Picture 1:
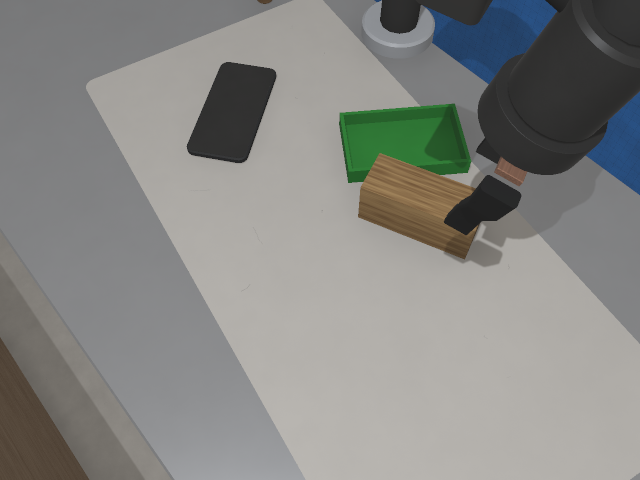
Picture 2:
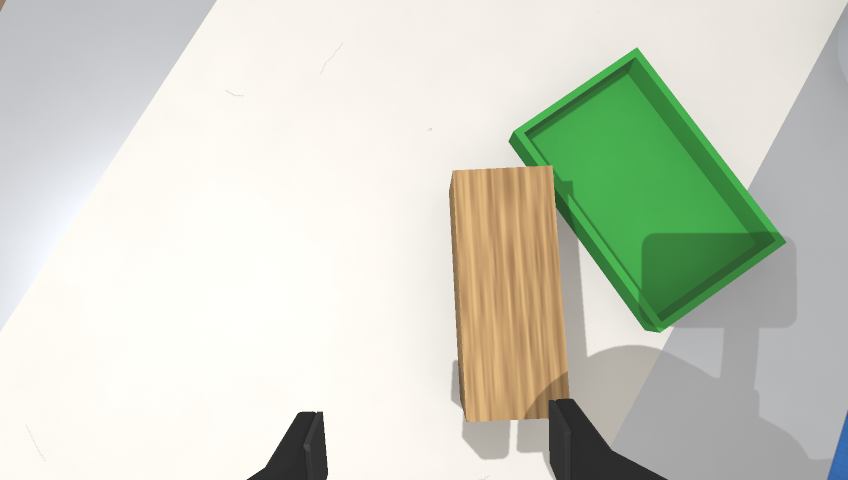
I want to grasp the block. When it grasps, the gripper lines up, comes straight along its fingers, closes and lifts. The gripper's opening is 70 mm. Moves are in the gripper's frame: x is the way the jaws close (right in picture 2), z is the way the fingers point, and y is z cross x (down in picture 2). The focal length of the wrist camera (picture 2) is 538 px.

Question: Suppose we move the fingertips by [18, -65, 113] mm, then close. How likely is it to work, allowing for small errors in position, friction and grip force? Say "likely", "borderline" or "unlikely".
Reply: unlikely

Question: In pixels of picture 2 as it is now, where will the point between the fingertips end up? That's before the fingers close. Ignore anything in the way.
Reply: [459, 198]

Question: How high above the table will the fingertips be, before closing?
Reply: 36 mm

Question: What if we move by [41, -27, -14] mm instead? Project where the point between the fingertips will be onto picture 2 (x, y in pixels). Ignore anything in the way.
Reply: [581, 367]

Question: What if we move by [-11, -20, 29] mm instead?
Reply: [401, 346]

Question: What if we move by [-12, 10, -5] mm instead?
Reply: [400, 477]

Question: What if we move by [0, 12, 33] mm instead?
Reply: [436, 421]

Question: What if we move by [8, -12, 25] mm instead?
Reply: [455, 369]

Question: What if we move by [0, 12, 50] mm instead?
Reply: [435, 399]

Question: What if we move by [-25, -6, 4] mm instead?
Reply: [358, 418]
